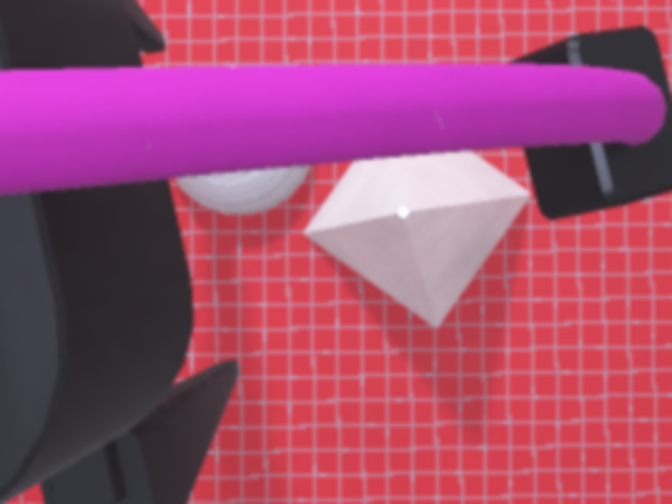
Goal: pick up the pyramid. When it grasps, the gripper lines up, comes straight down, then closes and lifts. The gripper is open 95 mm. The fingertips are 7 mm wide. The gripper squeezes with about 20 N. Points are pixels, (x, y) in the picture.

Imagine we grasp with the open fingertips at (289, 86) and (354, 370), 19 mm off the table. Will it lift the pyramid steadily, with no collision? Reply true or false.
false
